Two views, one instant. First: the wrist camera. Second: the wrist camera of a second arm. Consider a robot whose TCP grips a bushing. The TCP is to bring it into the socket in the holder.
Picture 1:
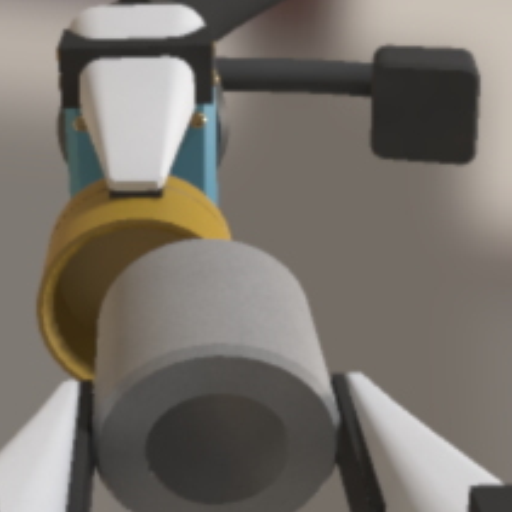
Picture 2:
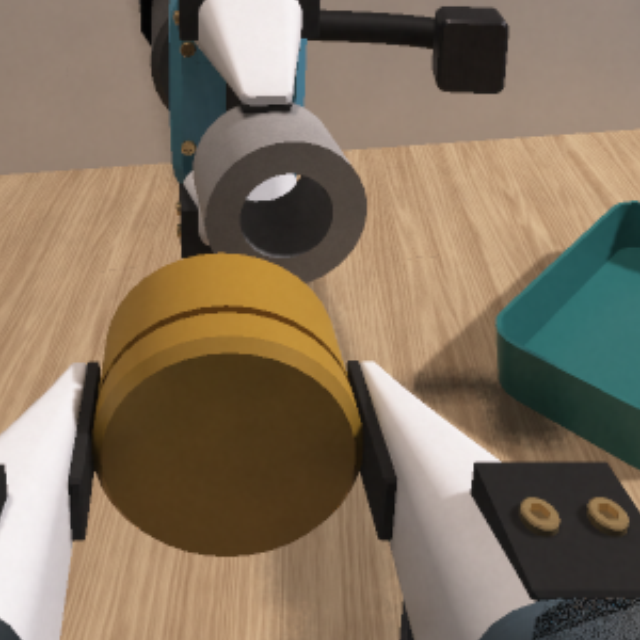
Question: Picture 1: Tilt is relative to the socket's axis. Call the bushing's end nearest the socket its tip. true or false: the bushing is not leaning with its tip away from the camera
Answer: true
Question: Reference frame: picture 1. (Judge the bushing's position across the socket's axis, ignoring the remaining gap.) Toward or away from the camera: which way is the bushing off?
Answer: Toward the camera
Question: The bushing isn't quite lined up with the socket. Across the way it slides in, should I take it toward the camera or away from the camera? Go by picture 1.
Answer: away
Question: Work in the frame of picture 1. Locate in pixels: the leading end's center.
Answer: (204, 327)
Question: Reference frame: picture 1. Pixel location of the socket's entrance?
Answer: (139, 311)
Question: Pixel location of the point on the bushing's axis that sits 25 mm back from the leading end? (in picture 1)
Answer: (217, 447)
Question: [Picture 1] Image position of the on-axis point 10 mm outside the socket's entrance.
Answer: (138, 341)
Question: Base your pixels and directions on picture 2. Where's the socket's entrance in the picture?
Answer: (220, 354)
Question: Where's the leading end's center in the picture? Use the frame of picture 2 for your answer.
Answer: (286, 216)
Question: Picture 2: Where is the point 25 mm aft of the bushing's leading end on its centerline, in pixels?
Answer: (264, 165)
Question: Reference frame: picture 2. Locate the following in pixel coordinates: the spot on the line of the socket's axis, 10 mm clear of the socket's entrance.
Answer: (217, 319)
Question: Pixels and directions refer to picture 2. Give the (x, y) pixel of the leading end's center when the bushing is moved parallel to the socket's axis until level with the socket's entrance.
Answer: (308, 298)
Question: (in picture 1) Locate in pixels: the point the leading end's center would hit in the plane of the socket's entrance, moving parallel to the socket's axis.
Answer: (195, 241)
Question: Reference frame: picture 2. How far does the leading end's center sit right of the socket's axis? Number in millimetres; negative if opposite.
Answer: 18.3
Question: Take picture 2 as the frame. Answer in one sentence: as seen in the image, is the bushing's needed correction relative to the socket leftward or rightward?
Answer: Its needed correction is leftward.
